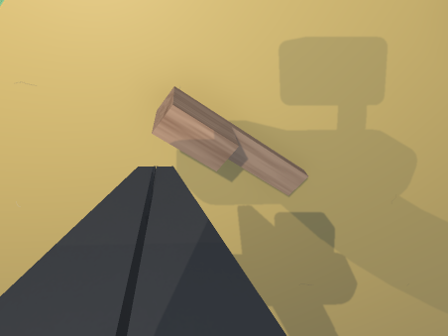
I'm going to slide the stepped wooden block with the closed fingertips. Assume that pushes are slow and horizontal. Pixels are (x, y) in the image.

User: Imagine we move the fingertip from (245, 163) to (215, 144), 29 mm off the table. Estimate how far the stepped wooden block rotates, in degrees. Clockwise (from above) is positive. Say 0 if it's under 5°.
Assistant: 0
